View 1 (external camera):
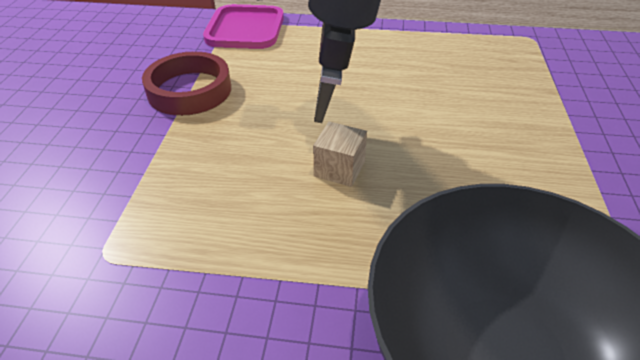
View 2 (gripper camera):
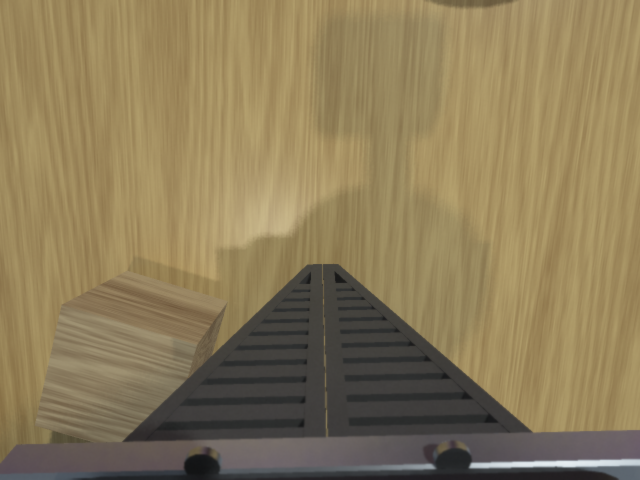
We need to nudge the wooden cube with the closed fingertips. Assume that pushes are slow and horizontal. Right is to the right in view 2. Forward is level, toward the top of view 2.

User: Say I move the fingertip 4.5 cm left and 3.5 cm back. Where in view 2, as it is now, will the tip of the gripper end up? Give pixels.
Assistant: (190, 375)

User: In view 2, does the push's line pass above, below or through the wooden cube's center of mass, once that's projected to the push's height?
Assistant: Below it

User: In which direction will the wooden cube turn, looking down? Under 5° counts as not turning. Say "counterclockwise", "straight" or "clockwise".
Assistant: clockwise

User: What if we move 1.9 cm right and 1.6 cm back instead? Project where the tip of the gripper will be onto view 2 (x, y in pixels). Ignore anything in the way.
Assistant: (378, 322)
